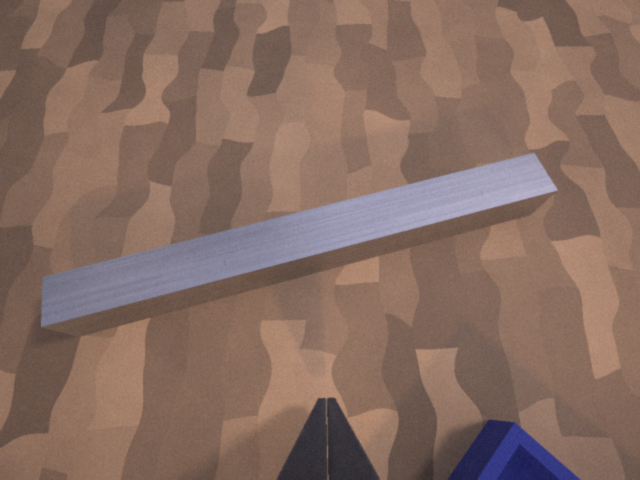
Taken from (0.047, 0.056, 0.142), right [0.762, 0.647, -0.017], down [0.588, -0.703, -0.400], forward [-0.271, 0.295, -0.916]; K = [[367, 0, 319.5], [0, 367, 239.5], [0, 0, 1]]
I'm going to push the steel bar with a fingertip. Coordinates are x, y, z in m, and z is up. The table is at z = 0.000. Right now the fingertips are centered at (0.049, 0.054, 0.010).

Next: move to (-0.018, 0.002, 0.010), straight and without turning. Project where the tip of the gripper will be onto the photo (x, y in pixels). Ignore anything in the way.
(73, 398)

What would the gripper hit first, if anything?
Nothing

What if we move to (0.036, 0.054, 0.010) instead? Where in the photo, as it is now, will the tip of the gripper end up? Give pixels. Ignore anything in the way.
(297, 381)

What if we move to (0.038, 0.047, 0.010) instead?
(287, 406)

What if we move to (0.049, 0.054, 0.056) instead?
(326, 417)
